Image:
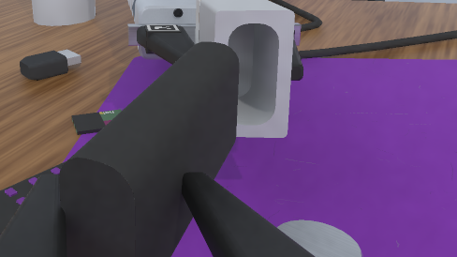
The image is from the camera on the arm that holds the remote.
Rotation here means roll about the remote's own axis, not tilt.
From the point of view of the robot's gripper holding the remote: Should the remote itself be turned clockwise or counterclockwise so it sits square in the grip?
clockwise
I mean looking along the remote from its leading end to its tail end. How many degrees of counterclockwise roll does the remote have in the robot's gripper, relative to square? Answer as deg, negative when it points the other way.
-2
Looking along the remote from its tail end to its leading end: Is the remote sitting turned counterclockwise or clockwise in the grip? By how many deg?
counterclockwise, 2 degrees
